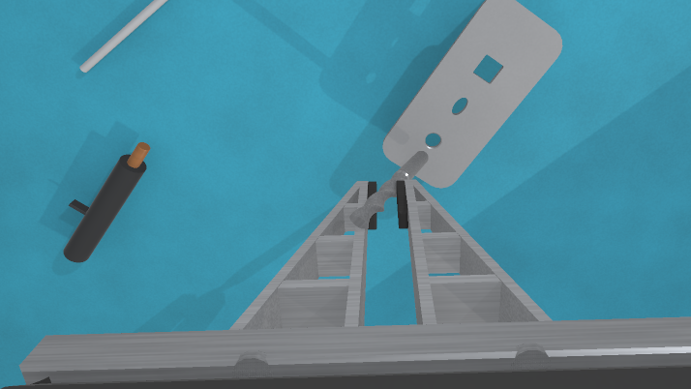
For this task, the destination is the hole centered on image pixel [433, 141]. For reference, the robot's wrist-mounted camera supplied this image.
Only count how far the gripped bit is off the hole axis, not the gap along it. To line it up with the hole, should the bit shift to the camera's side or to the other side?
the camera's side

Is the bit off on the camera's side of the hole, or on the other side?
the other side

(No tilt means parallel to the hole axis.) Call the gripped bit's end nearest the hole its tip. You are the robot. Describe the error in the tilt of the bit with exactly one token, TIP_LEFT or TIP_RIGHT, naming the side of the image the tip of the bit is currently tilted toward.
TIP_RIGHT

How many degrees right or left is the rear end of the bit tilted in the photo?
12.6° left.

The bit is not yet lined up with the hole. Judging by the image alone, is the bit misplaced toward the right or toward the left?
Toward the left

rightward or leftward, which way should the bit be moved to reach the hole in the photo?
rightward

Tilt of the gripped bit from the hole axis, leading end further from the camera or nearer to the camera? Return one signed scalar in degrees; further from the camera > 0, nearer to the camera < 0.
15.3

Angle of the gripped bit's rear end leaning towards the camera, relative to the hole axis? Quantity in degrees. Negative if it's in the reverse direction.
15.3
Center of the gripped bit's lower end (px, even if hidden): (421, 157)
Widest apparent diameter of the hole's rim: 16 px
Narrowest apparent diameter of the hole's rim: 14 px
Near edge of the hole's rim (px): (431, 133)
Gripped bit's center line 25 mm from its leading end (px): (404, 175)
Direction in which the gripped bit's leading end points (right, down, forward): [0.27, -0.17, 0.95]
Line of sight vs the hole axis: 23.6 degrees
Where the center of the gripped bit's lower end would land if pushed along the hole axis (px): (421, 152)
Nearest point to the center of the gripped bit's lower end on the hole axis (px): (434, 145)
